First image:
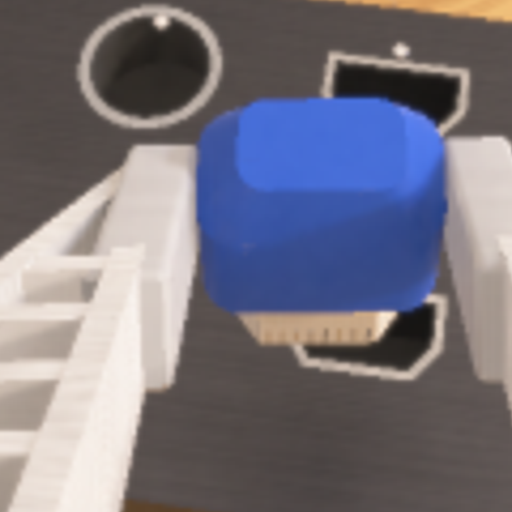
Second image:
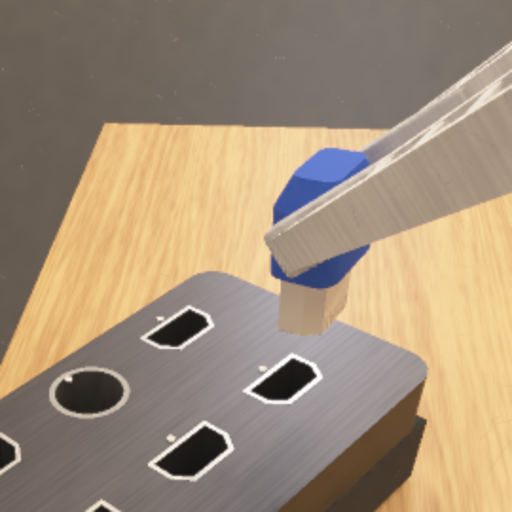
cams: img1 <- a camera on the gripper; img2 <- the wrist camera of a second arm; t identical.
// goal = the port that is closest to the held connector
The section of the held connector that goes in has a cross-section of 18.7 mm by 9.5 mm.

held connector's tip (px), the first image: [317, 304]
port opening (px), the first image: [363, 329]
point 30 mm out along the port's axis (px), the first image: [368, 232]
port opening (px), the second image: [286, 381]
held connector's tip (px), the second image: [314, 316]
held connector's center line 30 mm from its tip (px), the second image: [327, 190]
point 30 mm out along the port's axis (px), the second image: [300, 279]
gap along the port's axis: 25.9 mm
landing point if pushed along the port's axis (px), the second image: [301, 403]
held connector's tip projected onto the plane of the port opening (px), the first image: [318, 381]

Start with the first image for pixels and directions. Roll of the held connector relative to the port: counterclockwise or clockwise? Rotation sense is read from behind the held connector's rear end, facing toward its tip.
counterclockwise

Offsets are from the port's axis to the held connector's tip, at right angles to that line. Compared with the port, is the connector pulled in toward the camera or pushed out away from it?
Pulled in

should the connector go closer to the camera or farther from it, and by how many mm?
farther from the camera, 7.3 mm

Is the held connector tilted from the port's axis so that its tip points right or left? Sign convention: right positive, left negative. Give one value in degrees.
-1

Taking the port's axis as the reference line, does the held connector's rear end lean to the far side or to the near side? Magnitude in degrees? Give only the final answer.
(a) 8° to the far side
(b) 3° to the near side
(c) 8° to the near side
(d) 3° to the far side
d

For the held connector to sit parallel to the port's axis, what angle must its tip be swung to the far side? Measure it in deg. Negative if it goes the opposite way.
3

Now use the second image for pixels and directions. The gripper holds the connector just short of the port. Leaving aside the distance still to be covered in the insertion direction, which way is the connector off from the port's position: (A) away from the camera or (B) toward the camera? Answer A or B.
B

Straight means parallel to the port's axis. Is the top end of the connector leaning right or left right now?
Left

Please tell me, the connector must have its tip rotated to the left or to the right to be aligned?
To the left.
